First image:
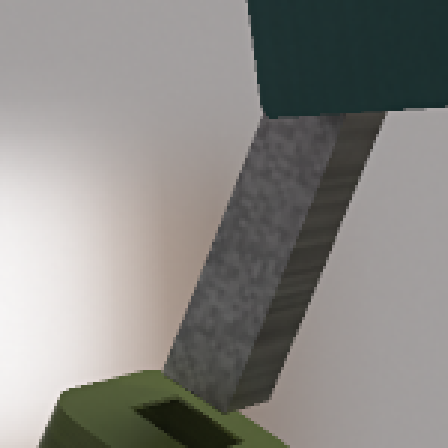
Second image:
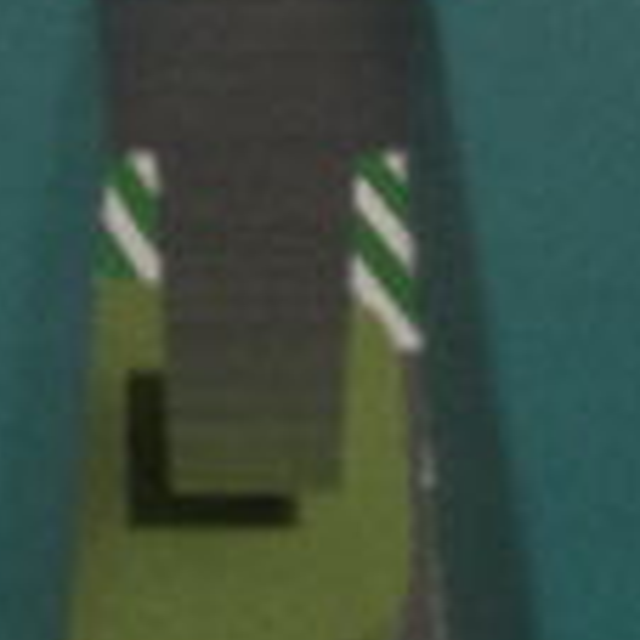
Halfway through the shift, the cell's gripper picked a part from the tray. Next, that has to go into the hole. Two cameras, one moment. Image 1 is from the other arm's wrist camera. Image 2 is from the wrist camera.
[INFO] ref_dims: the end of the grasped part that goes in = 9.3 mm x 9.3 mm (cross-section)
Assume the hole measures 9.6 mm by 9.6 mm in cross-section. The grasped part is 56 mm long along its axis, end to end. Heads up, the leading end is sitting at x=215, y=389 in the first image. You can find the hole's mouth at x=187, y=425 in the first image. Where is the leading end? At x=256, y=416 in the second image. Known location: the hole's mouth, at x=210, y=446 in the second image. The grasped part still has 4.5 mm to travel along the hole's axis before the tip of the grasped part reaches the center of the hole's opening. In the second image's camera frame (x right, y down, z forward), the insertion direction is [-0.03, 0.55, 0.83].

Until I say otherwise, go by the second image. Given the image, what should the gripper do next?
Move the part 2.5 mm left. Then push it straight in.
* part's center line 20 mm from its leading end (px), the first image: x=277, y=232
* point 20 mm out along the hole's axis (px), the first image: x=258, y=271
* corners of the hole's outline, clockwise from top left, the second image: x=125, y=369, x=291, y=368, x=296, y=525, x=126, y=527
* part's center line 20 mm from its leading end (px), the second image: x=256, y=243
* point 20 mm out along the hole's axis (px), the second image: x=217, y=293
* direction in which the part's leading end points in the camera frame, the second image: [0.00, 0.58, 0.81]
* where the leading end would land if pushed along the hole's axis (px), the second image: x=253, y=447
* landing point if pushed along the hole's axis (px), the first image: x=199, y=422
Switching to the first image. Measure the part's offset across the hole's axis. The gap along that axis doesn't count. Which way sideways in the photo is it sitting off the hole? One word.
right
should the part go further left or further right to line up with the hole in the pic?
further left
